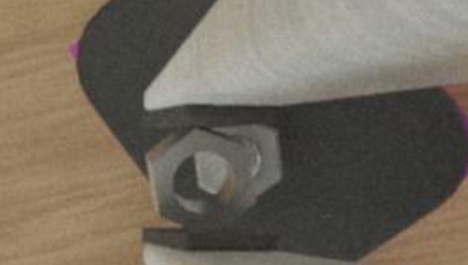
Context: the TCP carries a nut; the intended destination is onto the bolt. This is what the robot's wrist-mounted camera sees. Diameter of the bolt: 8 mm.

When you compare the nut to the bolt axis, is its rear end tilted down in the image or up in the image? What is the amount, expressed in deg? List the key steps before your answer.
Leading end at (195, 171)
10 mm back along its center line: (207, 188)
If it were straight, that would be at (184, 179)
The difference has a component of 8.0 px down in the image
At about 7.69 px/mm, that's 8.0 / 7.69 = 1.0 mm
Its rear end leans asin(1.0 / 10) = 6° that way, so its leading end points up in the image
So: down, 6°
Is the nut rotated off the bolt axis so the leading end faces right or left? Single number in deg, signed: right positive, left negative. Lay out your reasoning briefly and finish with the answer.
Leading end at (195, 171)
10 mm back along its center line: (207, 188)
If it were straight, that would be at (184, 179)
The difference has a component of 23.1 px right
At about 7.81 px/mm, that's 23.1 / 7.81 = 3.0 mm
Its rear end leans asin(3.0 / 10) = 17° that way, so its leading end points left
So: -17
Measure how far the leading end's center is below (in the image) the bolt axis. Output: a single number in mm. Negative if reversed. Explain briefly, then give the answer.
Leading end at (195, 171), bolt at (225, 169)
Gap along the axis ≈ 11.3 mm
Pushed straight on, it lands at (207, 163)
Its miss has a component of 5.4 px up in the image
Scale that way ≈ 6.76 px/mm
Offset = 5.4 / 6.76 = 0.8 mm
So: -0.8
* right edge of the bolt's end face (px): (251, 170)
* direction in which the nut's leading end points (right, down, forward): [0.05, -0.18, 0.98]
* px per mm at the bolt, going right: 6.9
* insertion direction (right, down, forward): [0.34, -0.07, 0.94]
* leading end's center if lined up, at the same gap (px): (214, 178)
